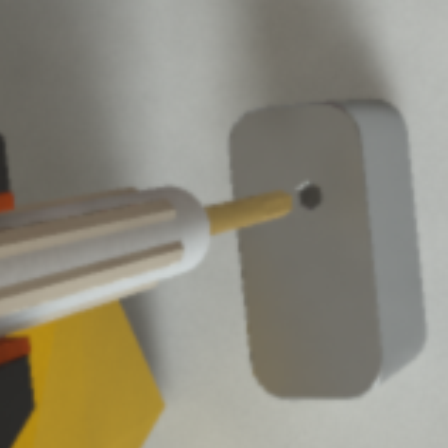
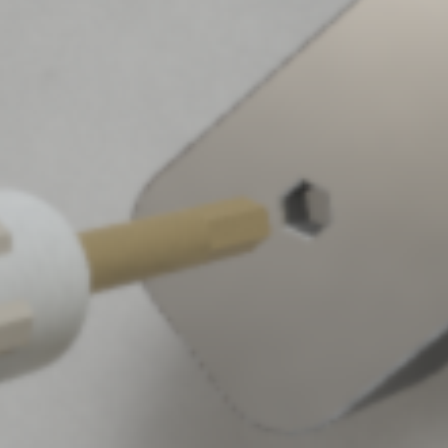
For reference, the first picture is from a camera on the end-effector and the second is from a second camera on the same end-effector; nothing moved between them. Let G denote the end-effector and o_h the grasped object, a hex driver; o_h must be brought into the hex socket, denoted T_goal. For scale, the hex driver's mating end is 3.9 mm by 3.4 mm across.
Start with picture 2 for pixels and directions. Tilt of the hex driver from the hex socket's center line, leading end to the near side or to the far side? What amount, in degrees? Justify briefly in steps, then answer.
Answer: Leading end at [248, 223]
30 mm back along its center line: [31, 276]
If it were straight, that would be at [35, 276]
The difference has a component of 3.1 px to the far side
At about 15.22 px/mm, that's 3.1 / 15.22 = 0.2 mm
Its tail end leans asin(0.2 / 30) = 0° that way
So: 0 deg

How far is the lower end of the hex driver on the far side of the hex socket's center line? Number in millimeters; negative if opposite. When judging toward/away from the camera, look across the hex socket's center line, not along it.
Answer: 0.0

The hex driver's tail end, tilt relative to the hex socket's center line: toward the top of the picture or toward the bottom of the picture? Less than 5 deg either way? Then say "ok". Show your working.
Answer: Leading end at [248, 223]
30 mm back along its center line: [31, 276]
If it were straight, that would be at [35, 276]
The difference has a component of 1.3 px toward the top of the picture
At about 17.22 px/mm, that's 1.3 / 17.22 = 0.1 mm
Its tail end leans asin(0.1 / 30) = 0° that way
So: ok
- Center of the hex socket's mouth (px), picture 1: [309, 195]
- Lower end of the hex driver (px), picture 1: [282, 202]
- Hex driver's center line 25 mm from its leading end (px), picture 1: [201, 222]
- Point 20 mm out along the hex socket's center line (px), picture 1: [252, 210]
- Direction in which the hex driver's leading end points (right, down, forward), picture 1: [0.30, -0.08, 0.95]
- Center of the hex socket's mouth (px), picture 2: [305, 209]
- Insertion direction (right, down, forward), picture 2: [0.31, -0.08, 0.95]
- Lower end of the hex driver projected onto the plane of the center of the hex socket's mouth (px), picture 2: [305, 209]
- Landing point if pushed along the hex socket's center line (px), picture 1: [309, 196]
